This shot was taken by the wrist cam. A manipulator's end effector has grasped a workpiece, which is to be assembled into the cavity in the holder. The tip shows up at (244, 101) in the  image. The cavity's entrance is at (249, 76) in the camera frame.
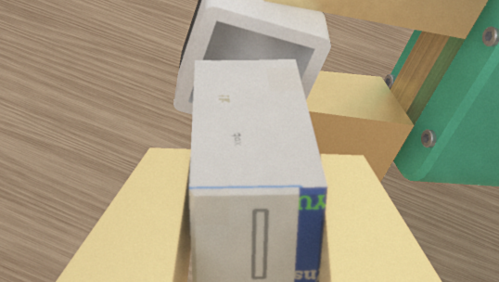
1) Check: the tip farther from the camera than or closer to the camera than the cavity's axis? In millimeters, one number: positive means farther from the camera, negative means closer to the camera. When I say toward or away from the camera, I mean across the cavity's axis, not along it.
2

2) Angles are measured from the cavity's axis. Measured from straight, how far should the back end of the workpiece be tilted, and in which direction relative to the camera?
5°, away from the camera

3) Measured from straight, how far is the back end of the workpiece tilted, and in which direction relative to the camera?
5°, toward the camera
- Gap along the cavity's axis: 7 mm
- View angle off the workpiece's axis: 31°

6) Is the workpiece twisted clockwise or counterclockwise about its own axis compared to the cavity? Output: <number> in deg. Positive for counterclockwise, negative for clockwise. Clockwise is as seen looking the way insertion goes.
18

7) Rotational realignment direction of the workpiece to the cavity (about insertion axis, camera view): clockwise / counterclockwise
clockwise
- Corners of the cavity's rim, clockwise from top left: (216, 20), (315, 48), (279, 126), (187, 102)

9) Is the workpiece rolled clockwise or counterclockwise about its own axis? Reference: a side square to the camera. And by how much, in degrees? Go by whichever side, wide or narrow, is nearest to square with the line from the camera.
Clockwise, 5°
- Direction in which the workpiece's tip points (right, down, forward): [-0.02, -0.45, 0.89]

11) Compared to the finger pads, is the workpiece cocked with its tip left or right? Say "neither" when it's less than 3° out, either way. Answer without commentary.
Left
